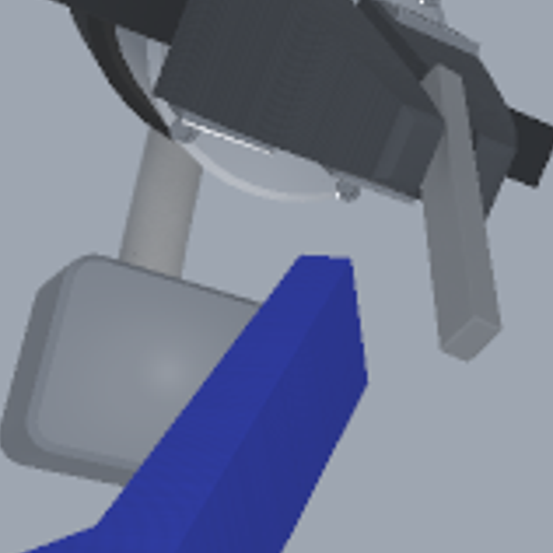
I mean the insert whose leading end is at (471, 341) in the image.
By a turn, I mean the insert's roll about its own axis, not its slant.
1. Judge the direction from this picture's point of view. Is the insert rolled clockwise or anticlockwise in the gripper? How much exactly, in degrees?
clockwise, 8°
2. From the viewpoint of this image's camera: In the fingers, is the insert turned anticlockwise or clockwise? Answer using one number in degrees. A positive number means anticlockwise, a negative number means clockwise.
-8
